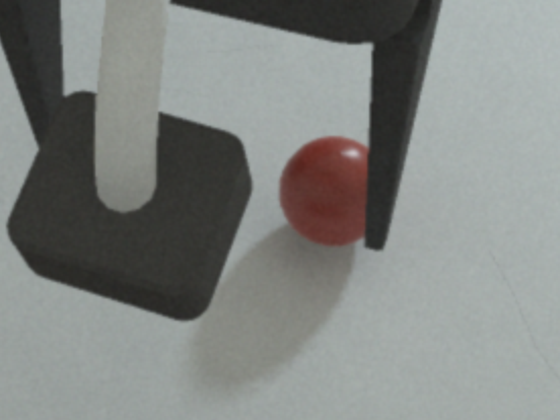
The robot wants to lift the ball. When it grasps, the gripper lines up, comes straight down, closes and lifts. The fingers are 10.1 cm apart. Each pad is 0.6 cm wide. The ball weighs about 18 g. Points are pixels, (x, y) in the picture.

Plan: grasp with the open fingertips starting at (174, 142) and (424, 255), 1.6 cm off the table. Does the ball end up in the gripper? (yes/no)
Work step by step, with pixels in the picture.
Way in: clear.
The fingers overlap it by 2.2 cm from their tips.
Width at the pads: 3.6 cm
Once gripped, the pads press on it about 20° from head-on.
Weight: about 18 g
Center of mass: (333, 191), 0.7 cm horizontally from the middle of where it's gripped
The pads can hold that.
Answer: yes
